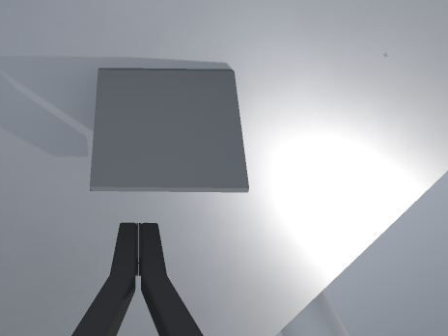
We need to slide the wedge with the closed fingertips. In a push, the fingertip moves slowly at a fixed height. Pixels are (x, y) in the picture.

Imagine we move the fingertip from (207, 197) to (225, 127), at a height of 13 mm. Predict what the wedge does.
It slides, and turns counterclockwise by about 30° (seen from above).
